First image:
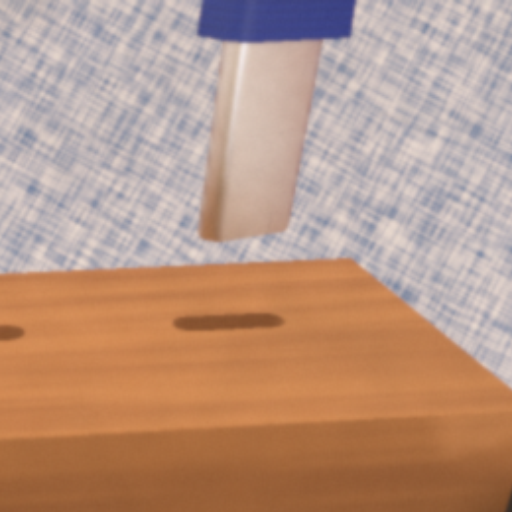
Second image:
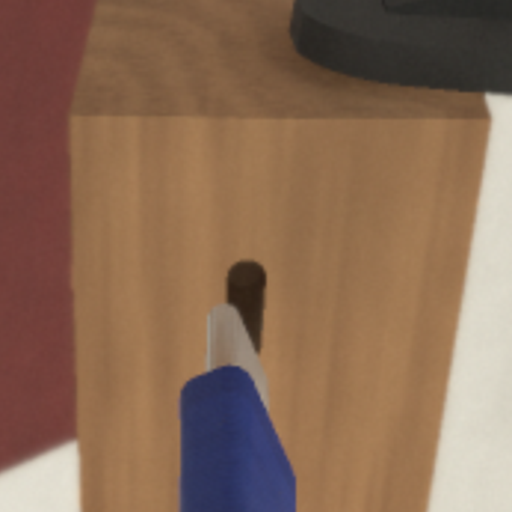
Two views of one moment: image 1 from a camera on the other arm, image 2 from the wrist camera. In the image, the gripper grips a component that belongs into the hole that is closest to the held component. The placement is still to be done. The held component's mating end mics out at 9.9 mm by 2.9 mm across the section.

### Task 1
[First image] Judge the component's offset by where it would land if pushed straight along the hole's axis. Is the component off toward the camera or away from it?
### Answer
away
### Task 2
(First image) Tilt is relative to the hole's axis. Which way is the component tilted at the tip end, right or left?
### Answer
Left
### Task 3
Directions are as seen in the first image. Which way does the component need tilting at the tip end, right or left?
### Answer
Right
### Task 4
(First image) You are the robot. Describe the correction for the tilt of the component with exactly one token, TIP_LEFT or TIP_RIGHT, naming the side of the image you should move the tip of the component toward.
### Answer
TIP_RIGHT
